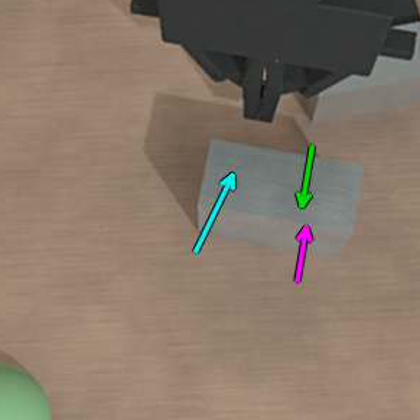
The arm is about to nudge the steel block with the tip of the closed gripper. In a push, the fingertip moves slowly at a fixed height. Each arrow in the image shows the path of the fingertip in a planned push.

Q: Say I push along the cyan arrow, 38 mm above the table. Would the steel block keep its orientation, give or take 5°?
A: No
